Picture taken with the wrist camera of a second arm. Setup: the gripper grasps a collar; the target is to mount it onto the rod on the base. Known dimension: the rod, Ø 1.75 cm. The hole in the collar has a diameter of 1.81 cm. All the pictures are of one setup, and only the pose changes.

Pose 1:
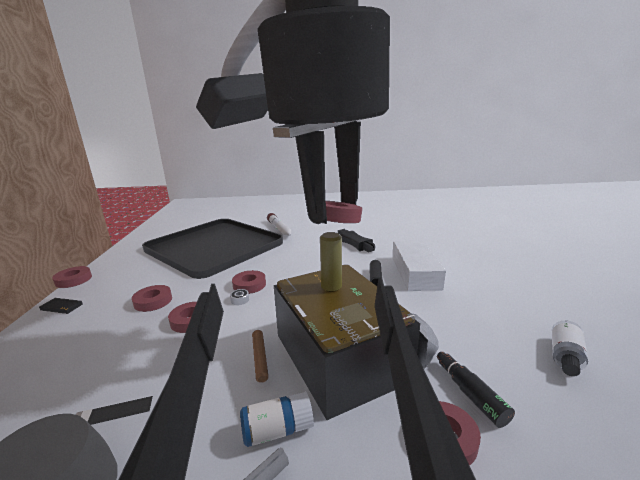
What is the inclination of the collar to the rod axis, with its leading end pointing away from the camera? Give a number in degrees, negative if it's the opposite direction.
-9
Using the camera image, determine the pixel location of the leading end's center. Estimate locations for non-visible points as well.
[335, 218]
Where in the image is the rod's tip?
[330, 234]
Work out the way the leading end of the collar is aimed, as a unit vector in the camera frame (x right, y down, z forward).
[-0.12, 0.97, 0.23]
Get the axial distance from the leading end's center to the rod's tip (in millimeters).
13.8 mm

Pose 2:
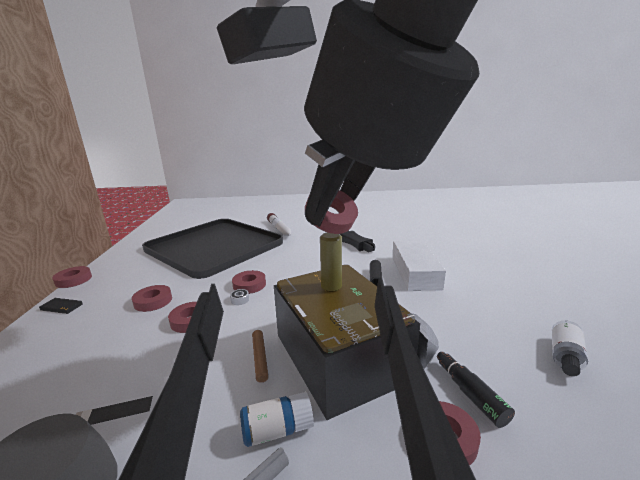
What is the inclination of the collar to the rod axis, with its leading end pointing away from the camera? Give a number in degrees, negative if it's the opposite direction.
25
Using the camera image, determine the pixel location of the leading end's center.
[329, 214]
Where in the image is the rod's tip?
[330, 234]
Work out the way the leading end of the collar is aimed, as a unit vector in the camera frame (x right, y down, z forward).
[-0.30, 0.64, 0.71]
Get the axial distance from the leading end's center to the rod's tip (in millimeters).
16.1 mm

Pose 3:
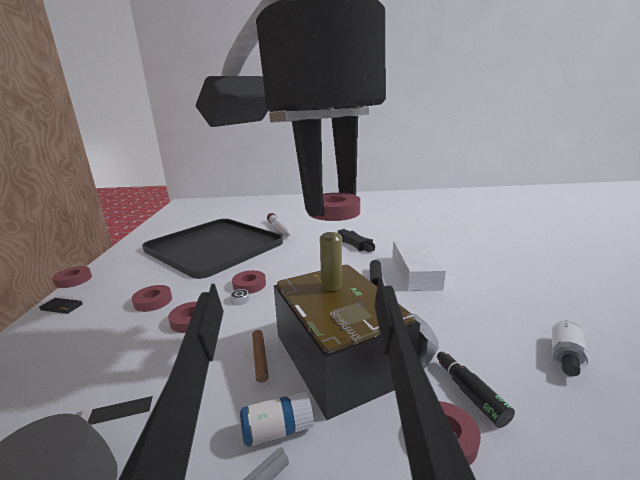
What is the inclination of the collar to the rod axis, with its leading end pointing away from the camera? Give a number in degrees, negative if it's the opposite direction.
0
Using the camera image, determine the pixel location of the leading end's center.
[333, 212]
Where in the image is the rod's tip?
[330, 234]
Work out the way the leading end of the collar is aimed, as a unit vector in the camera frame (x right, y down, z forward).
[0.02, 0.93, 0.38]
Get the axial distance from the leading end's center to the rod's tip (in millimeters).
18.8 mm
